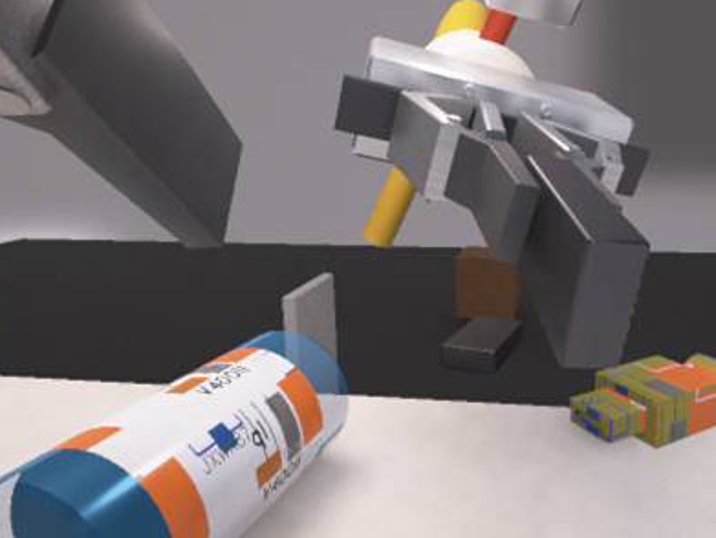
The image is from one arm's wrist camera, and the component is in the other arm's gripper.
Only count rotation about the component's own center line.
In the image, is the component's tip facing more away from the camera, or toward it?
Toward

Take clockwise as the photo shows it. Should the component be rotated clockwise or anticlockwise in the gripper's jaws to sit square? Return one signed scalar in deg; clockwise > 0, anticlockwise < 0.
+8
